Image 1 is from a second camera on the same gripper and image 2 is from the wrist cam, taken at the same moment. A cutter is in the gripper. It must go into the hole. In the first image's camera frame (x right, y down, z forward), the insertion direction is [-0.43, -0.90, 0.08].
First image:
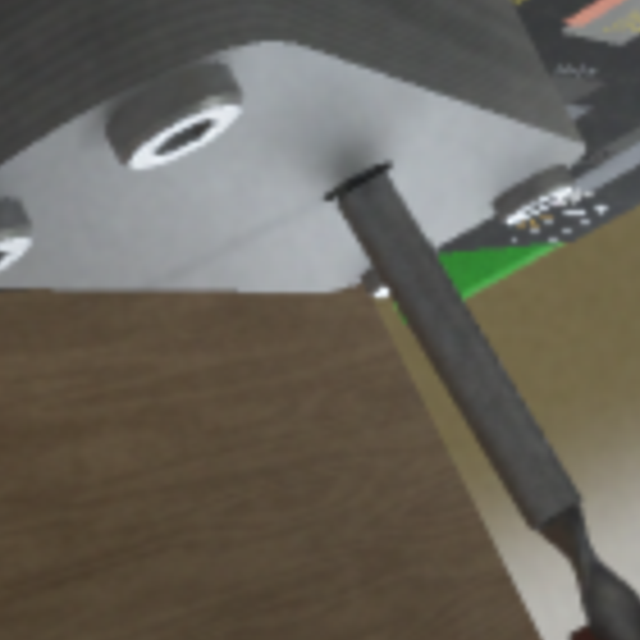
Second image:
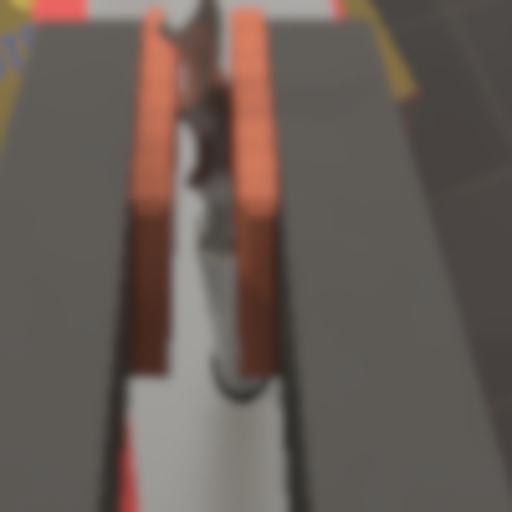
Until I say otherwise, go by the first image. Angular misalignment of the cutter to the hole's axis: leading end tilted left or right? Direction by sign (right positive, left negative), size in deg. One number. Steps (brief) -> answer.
Leading end at (359, 185)
30 mm back along its center line: (607, 600)
If it were straight, that would be at (575, 616)
The difference has a component of 36.1 px right
At about 16.77 px/mm, that's 36.1 / 16.77 = 2.2 mm
Its back end leans asin(2.2 / 30) = 4° that way, so its leading end points left
=> -4

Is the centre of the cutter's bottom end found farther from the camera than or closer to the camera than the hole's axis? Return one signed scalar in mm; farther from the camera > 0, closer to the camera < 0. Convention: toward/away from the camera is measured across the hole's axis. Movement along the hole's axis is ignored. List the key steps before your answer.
The first image: leading end at (359, 185), hole at (357, 181)
The second image: leading end at (242, 363), hole at (241, 364)
Let g be the gap along the axis, d the offset away from the first image's camera, and s the offset to the right in the first image
s ≈ 0.0 mm
In the first image it looks 0.2 mm out along the axis: 0.98 g + 0.19 d = 0.2
In the second image it looks 0.0 mm out along the axis: 0.29 g + 0.96 d - 0.03 s = 0.0
Solving: g = 0.2 mm, d = -0.1 mm
=> -0.1
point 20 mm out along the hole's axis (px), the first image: (500, 467)
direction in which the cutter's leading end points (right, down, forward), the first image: [-0.49, -0.87, 0.11]
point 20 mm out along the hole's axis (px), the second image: (246, 250)
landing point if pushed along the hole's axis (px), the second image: (242, 365)
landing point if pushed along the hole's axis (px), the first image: (357, 181)

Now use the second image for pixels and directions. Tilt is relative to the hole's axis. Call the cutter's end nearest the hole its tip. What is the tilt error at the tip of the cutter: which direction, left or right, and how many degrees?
Right, 4°

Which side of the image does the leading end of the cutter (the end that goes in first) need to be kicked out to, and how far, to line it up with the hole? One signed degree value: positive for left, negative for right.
4°

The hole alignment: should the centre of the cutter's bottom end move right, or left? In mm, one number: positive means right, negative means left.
0.0
